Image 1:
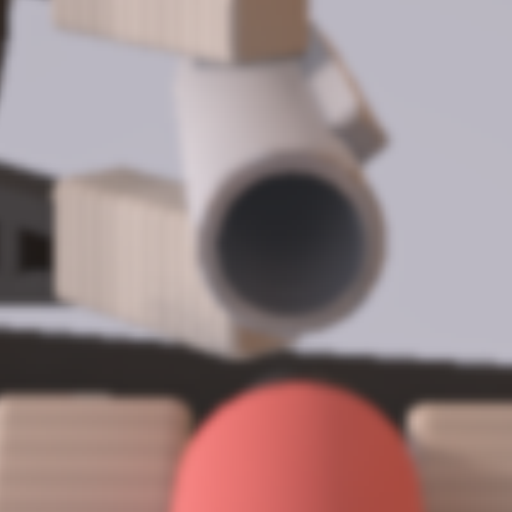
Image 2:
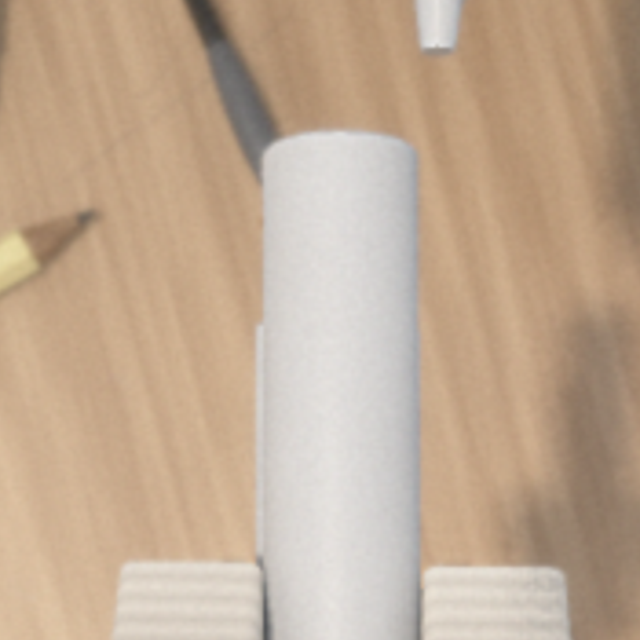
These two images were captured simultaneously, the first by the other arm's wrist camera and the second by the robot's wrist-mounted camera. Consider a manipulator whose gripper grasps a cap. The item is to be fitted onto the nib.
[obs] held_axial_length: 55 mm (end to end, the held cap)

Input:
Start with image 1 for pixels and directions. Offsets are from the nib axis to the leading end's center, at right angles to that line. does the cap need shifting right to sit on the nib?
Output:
yes

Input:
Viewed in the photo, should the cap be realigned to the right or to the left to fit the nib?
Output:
Right

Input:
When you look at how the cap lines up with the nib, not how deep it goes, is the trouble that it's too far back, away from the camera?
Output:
No

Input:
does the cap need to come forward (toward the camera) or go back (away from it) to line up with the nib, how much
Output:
back, 7.0 mm

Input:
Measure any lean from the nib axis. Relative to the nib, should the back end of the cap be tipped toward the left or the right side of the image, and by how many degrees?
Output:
Toward the right side, 4.4 degrees
